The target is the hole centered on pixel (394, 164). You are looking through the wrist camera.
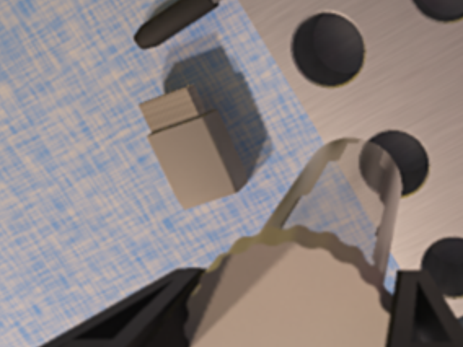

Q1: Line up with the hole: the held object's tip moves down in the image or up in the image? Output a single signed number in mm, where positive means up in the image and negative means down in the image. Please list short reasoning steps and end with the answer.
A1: Tip at (352, 184), hole at (394, 164)
Gap along the axis ≈ 89.7 mm
Pushed straight in, it lands at (391, 116)
Its miss has a component of 48.1 px up in the image
Scale that way ≈ 2.53 px/mm
Offset = 48.1 / 2.53 = 19.0 mm
Answer: -19.0
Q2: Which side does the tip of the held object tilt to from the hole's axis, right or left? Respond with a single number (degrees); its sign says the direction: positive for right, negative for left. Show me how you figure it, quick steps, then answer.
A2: Tip at (352, 184)
50 mm back along its center line: (321, 260)
If it were straight, that would be at (310, 259)
The difference has a component of 10.5 px right
At about 5.09 px/mm, that's 10.5 / 5.09 = 2.1 mm
Its back end leans asin(2.1 / 50) = 2° that way, so its tip points left
Answer: -2
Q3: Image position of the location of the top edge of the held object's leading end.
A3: (350, 141)
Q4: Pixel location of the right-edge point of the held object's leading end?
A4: (396, 184)
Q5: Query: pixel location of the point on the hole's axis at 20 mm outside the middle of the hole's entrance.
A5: (388, 179)
